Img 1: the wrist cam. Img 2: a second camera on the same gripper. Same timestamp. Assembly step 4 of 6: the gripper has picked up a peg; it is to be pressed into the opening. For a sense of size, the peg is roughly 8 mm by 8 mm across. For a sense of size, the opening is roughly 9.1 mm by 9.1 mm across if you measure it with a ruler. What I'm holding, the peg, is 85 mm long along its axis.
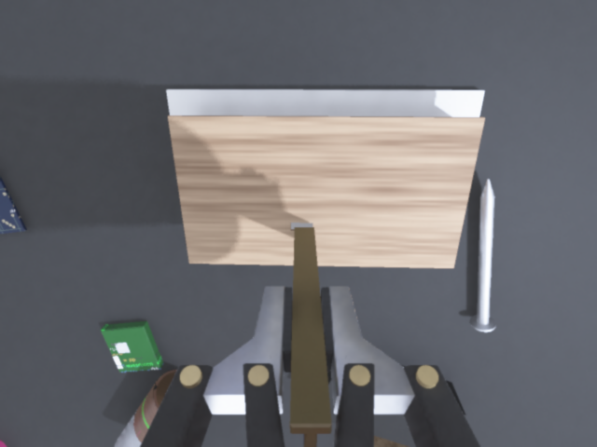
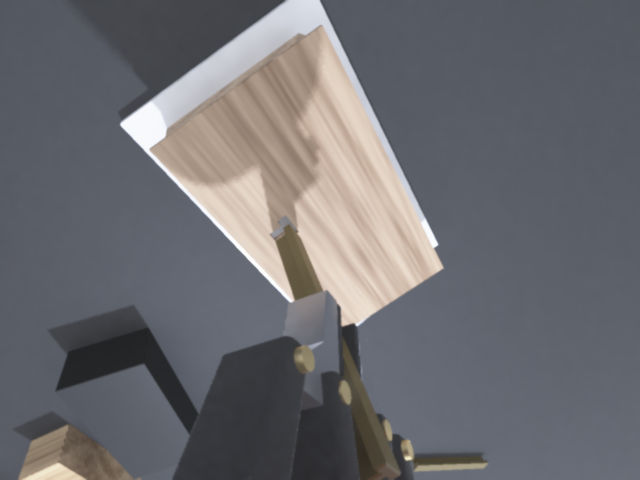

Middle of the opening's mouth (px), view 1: (301, 232)
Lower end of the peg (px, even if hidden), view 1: (304, 235)
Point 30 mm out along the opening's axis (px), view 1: (299, 271)
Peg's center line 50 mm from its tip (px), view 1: (306, 318)
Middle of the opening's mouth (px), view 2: (282, 230)
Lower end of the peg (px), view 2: (285, 236)
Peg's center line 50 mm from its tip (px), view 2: (324, 340)
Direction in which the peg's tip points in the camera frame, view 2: [-0.27, -0.55, 0.79]
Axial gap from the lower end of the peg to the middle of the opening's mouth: 3 mm
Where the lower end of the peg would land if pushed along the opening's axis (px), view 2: (284, 232)
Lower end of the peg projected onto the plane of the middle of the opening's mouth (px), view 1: (304, 232)

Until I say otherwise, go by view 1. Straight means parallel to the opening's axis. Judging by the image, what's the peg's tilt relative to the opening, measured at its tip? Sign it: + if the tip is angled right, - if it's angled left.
-2°

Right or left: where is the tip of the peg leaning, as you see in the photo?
left

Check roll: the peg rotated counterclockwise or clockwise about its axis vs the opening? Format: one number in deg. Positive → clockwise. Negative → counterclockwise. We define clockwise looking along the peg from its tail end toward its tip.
0

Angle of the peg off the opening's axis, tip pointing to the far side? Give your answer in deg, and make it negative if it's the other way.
-1
